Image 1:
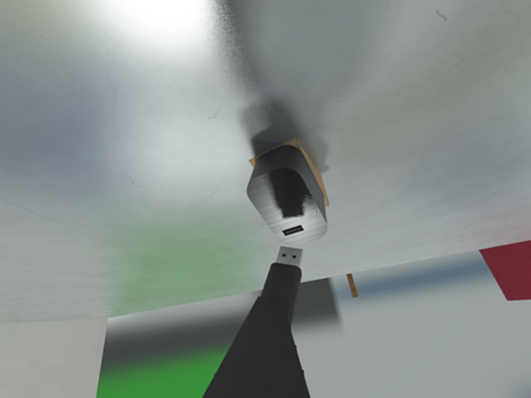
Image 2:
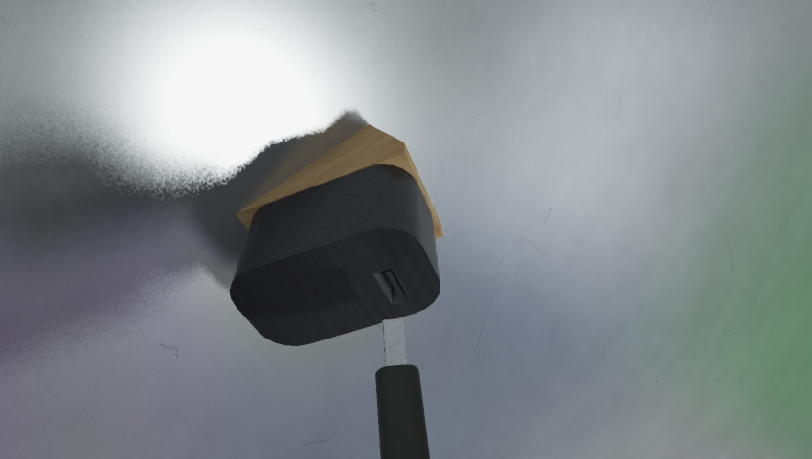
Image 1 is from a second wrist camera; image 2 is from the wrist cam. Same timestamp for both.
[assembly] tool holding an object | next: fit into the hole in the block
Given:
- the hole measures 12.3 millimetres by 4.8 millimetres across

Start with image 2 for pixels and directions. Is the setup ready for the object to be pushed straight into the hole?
No. Tilt the object's rear end 4° to the left and 10° nearer to the camera, pivoting on its leading end. Roll it 21° anticlockwise, as seen from its rear end. Then slide it straight in.
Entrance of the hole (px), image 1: (292, 230)
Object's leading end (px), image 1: (291, 249)
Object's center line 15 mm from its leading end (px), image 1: (285, 274)
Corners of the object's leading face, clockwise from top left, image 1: (280, 245), (302, 248), (303, 254), (281, 251)
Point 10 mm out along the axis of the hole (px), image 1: (292, 243)
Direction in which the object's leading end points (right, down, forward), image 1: [0.28, -0.62, 0.73]
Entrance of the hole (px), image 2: (391, 287)
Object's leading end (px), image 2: (392, 331)
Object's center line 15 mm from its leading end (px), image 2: (398, 393)
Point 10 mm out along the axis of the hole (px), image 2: (392, 316)
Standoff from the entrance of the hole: 15 mm
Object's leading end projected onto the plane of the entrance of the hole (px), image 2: (391, 287)
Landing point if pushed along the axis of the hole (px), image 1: (292, 230)
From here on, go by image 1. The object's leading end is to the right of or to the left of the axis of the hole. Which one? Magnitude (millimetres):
0 mm
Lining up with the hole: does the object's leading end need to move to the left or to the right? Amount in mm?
0 mm
